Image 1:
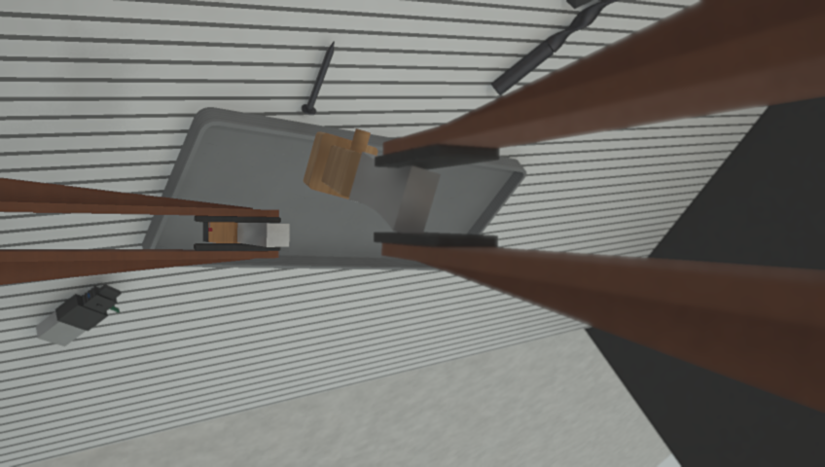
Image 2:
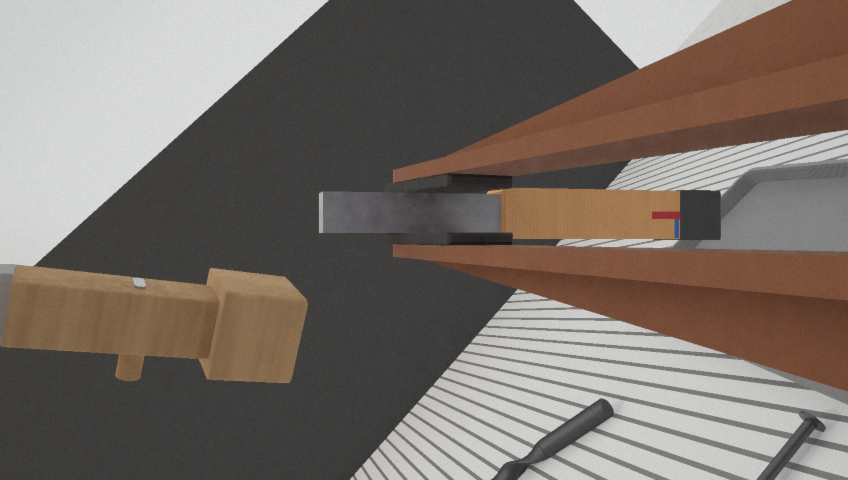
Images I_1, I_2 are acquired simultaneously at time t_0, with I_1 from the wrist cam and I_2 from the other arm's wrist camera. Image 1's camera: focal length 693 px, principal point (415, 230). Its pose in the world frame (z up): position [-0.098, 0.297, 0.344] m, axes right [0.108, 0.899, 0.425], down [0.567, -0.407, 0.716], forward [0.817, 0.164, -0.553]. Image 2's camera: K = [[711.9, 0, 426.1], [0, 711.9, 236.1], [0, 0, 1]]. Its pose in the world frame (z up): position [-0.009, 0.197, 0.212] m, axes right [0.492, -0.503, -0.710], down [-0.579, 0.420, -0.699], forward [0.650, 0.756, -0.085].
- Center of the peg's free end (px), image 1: (278, 235)
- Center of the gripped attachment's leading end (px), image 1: (335, 164)
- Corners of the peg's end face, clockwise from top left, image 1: (267, 223), (289, 223), (289, 246), (266, 246)
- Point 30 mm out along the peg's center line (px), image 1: (317, 238)
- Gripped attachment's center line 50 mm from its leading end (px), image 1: (370, 180)
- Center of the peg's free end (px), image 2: (320, 212)
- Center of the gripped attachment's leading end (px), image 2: (287, 328)
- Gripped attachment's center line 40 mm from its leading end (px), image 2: (47, 307)
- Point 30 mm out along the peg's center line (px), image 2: (127, 211)
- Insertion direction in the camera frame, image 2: [0.97, 0.00, 0.25]
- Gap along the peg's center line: 0.44 cm
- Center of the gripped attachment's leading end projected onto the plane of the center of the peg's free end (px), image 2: (311, 327)
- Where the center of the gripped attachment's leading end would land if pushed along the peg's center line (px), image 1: (329, 165)

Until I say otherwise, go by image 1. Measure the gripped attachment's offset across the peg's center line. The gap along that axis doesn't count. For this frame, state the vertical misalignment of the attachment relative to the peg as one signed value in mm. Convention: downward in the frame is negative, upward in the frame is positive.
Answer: +20.0 mm

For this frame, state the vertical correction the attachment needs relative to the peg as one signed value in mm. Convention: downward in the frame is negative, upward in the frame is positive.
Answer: -20.0 mm

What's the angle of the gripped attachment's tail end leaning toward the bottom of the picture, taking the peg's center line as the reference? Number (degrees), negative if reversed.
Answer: +7

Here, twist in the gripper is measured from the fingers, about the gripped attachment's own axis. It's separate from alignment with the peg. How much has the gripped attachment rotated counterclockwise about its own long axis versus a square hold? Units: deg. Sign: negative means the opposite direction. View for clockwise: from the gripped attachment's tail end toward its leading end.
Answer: -14

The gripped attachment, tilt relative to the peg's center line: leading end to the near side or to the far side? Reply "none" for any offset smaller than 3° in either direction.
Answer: Far side

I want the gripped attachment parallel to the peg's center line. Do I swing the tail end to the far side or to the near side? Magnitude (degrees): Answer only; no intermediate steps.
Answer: Far side, 14°

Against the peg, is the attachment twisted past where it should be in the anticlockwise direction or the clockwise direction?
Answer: clockwise

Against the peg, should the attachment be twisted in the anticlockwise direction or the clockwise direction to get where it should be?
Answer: anticlockwise

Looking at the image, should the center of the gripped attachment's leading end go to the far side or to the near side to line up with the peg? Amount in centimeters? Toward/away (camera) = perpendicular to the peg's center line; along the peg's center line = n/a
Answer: Near side, 1.70 cm

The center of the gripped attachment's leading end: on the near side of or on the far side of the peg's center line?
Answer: Far side
